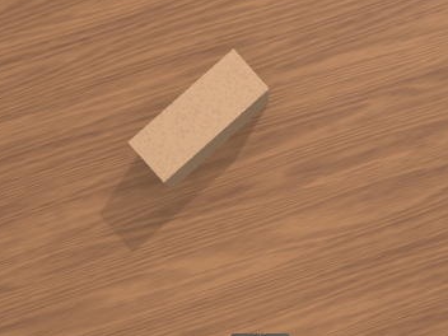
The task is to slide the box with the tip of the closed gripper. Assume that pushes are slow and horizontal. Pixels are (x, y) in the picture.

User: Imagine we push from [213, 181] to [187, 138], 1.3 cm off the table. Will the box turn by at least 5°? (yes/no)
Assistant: yes

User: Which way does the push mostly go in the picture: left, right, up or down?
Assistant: up
